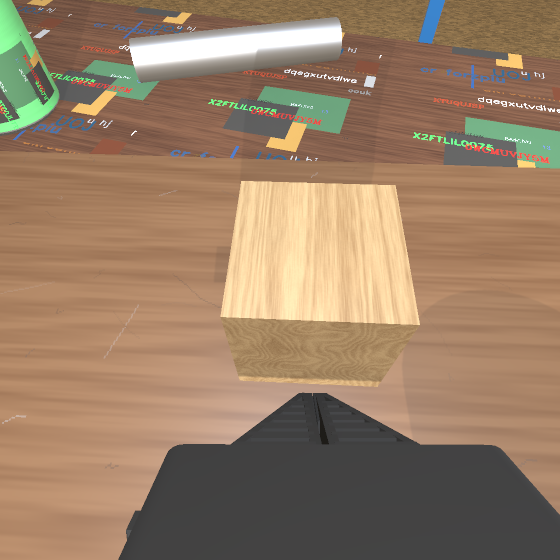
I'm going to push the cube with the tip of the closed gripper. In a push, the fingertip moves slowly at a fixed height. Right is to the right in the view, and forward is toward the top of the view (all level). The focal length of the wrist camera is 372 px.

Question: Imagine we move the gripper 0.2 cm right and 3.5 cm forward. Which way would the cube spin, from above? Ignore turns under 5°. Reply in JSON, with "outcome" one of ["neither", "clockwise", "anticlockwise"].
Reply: {"outcome": "neither"}

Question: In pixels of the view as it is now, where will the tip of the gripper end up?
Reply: (313, 323)

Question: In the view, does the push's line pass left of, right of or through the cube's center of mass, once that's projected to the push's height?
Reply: Through it

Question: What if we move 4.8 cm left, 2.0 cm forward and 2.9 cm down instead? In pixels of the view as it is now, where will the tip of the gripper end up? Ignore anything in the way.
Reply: (196, 383)

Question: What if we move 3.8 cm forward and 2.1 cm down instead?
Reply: (305, 339)

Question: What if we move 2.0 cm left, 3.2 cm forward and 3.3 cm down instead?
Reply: (260, 360)

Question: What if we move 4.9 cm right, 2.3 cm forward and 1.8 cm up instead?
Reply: (459, 331)

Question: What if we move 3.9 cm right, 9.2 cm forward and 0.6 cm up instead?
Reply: (388, 207)
